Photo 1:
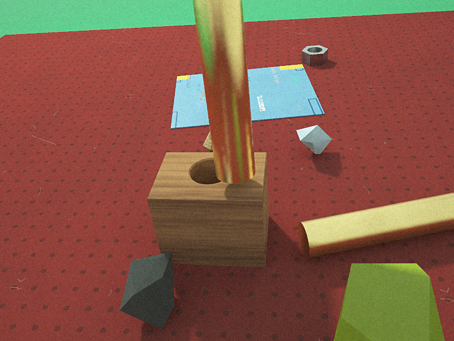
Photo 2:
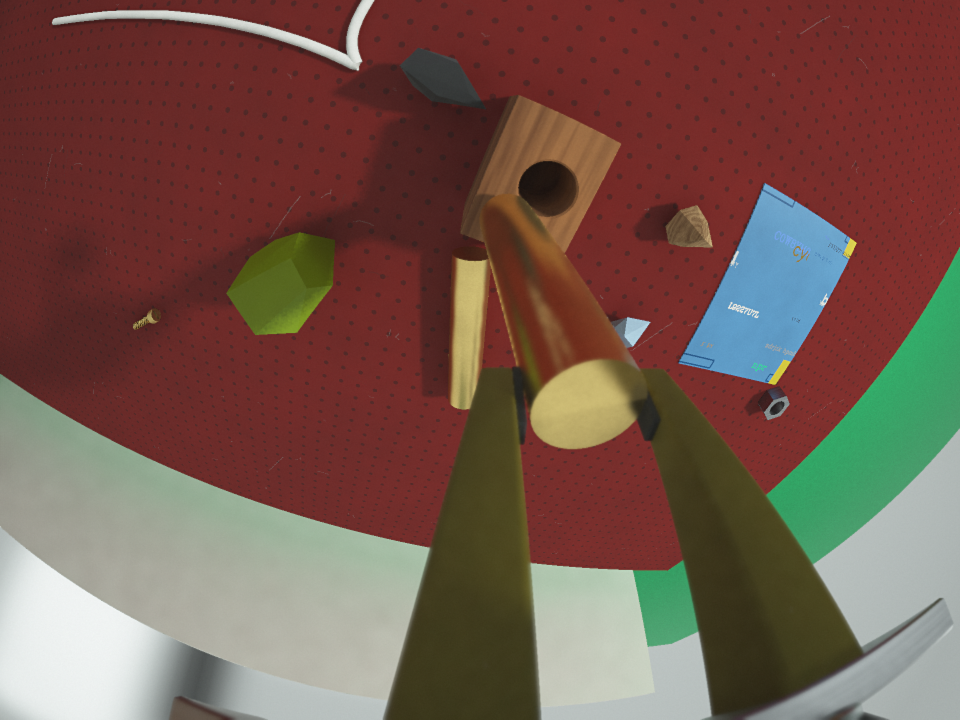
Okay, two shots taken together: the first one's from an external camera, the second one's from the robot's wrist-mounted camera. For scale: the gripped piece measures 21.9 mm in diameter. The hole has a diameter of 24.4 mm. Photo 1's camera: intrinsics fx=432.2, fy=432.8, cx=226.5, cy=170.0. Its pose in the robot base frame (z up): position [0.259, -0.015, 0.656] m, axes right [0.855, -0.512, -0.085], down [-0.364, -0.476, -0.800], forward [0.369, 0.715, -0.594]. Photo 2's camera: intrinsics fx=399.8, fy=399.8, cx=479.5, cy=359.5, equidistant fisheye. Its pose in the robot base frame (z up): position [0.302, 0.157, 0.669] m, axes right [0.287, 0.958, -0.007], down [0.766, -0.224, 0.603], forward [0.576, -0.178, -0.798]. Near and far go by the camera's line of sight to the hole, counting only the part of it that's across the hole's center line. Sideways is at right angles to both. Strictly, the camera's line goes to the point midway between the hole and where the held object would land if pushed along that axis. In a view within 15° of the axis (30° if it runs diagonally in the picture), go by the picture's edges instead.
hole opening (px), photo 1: (210, 170)
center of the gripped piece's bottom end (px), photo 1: (235, 172)
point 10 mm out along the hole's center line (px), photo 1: (208, 156)
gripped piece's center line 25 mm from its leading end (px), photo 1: (231, 131)
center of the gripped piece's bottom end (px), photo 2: (506, 219)
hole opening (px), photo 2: (547, 189)
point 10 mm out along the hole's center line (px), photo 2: (551, 195)
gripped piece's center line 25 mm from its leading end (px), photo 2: (517, 241)
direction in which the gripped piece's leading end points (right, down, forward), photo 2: [-0.08, -0.61, 0.79]
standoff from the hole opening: 8 mm
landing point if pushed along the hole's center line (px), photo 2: (505, 214)
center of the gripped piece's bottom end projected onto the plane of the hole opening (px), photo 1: (236, 183)

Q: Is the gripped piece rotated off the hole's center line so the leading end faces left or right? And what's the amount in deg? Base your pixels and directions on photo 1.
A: 1 degree right

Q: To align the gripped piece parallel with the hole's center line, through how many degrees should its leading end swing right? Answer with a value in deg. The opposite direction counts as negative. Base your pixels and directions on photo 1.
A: -1

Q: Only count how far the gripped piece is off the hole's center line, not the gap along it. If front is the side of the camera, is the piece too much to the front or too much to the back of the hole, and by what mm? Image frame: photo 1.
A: Too much to the front, 15 mm.

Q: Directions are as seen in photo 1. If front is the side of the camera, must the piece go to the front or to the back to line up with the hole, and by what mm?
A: To the back, 15 mm.

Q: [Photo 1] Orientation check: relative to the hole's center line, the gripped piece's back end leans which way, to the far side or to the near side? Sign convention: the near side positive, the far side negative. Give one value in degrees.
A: -5

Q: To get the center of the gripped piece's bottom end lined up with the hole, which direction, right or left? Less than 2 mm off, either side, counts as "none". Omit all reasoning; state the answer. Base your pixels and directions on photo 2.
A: right
